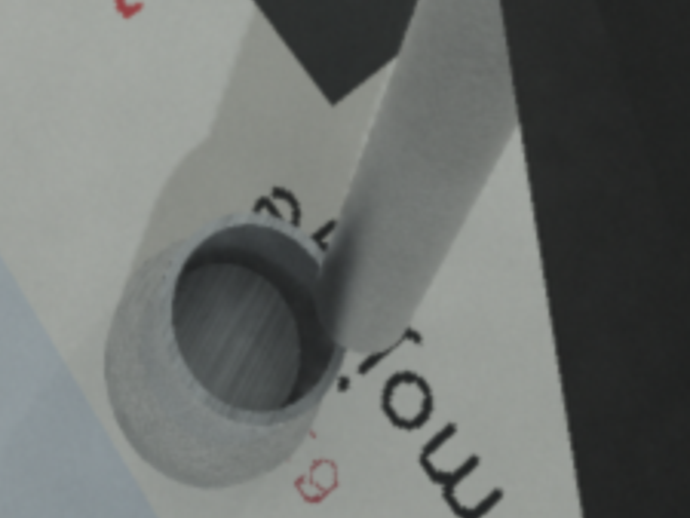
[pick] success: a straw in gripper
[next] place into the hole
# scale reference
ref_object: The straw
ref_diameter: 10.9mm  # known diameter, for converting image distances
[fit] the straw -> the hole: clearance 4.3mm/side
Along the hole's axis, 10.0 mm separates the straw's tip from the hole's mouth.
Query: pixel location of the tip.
[361, 300]
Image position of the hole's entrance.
[254, 315]
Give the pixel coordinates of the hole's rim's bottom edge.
[260, 411]
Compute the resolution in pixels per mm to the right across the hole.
8.5
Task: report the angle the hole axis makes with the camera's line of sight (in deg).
10.0
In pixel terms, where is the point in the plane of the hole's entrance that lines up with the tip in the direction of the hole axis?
[346, 312]
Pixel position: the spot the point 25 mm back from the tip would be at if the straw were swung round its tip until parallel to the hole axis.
[407, 265]
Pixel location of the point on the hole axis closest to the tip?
[265, 303]
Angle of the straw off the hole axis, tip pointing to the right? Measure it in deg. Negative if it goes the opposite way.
+1.4
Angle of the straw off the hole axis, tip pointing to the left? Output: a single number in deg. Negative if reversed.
-1.4
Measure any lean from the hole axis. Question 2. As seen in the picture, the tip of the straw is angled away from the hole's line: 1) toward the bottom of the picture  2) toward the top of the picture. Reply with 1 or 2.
1
